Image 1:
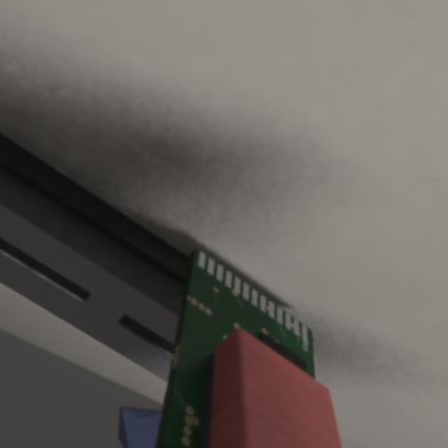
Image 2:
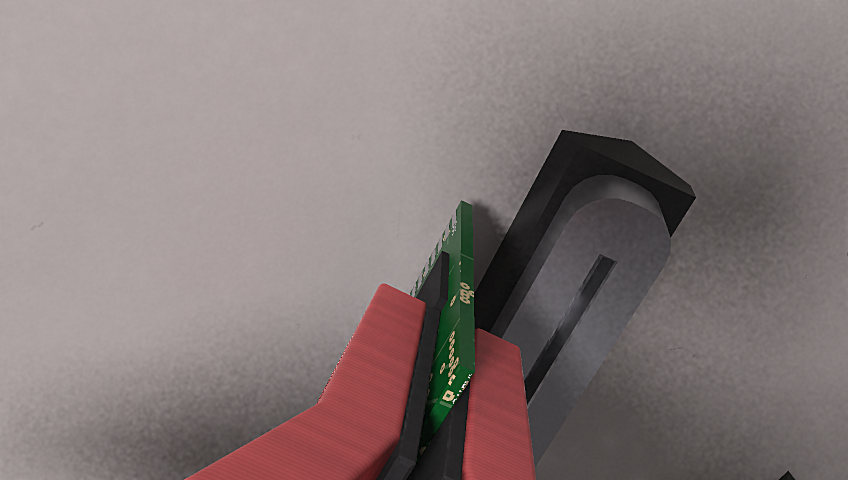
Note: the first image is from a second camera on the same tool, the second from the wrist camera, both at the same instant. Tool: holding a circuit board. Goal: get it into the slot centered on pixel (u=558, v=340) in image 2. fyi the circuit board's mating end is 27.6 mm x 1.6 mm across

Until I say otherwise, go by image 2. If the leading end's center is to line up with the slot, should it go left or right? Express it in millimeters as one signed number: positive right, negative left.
19.3
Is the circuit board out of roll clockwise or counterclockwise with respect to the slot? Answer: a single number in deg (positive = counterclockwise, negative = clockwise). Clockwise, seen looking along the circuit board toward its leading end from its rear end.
-2
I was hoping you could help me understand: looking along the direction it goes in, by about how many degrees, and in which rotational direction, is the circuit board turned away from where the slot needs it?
2° clockwise
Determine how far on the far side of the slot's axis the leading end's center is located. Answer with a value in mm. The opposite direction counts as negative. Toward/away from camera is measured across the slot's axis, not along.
-7.9
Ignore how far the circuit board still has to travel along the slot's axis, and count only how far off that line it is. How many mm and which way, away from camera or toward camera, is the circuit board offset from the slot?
7.9 mm toward the camera.
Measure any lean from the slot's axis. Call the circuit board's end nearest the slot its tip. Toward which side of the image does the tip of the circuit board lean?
Left
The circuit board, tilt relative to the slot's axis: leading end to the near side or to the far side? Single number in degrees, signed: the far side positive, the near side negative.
-1
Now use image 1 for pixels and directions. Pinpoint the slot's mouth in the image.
(182, 356)
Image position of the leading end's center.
(252, 292)
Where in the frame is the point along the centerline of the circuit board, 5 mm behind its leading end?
(252, 312)
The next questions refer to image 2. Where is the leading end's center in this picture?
(420, 285)
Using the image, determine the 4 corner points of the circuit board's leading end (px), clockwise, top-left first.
(461, 199), (472, 204), (383, 362), (373, 358)
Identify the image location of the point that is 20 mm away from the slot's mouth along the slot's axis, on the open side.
(565, 429)
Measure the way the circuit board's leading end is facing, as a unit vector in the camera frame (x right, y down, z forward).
[0.04, -0.45, 0.89]
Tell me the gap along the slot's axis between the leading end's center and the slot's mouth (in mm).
1.3
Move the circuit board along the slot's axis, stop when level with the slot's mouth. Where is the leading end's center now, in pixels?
(421, 280)
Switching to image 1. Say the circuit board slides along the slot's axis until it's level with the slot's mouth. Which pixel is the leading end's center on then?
(252, 287)
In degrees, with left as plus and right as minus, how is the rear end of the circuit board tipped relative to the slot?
+2°
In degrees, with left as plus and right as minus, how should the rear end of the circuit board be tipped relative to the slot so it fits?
-2°
